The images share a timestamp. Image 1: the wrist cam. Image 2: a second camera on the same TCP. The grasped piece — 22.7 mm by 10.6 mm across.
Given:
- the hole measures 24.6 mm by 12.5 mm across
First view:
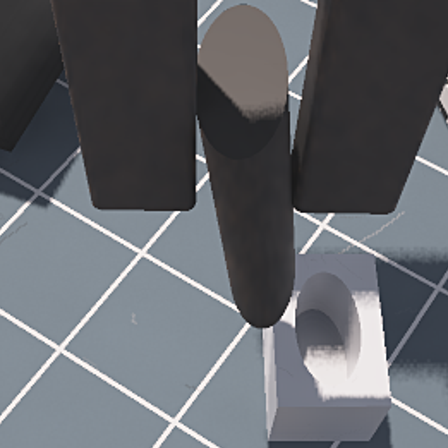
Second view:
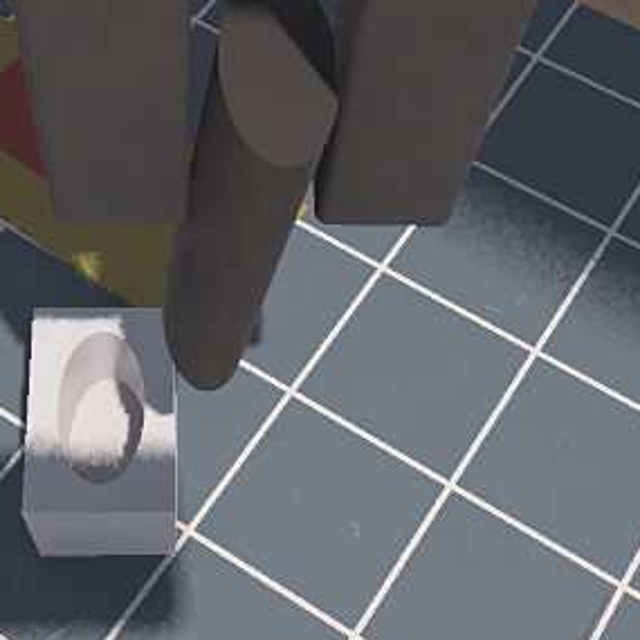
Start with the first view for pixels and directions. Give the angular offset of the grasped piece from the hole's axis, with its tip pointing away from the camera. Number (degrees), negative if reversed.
3

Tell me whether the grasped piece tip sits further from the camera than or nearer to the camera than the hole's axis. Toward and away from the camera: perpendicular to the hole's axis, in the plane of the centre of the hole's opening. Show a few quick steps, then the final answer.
The first view: tip at (261, 266), hole at (327, 327)
The second view: tip at (205, 309), hole at (101, 405)
Let g be the gap along the axis, d the offset away from the first view's camera, and s the offset to the right in the first view
s ≈ -13.6 mm
In the first view it looks 5.8 mm out along the axis: 0.54 g + 0.84 d + 0.08 s = 5.8
In the second view it looks 9.2 mm out along the axis: 0.5 g - 0.78 d + 0.38 s = 9.2
Solving: g = 20.7 mm, d = -5.1 mm
Answer: nearer

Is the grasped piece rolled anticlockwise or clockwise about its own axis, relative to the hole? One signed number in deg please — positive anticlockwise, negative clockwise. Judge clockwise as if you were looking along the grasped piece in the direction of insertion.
-1

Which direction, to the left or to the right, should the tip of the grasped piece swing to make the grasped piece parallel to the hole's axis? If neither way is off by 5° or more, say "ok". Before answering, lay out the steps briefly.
Tip at (261, 266)
30 mm back along its center line: (244, 116)
If it were straight, that would be at (285, 112)
The difference has a component of 38.3 px to the left
At about 8.4 px/mm, that's 38.3 / 8.4 = 4.6 mm
Its tail end leans asin(4.6 / 30) = 9° that way, so its tip points to the right
Answer: left

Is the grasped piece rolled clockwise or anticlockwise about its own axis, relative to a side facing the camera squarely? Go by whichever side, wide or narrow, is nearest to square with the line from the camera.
clockwise

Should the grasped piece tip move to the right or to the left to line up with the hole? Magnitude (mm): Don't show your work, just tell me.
right, 13.6 mm

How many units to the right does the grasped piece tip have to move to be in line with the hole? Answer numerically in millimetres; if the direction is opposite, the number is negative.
13.6
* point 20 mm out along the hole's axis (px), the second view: (86, 323)
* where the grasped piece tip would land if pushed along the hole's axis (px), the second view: (202, 396)
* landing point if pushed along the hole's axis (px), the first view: (251, 333)

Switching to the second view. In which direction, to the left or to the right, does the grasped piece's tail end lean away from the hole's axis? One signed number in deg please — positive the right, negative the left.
9
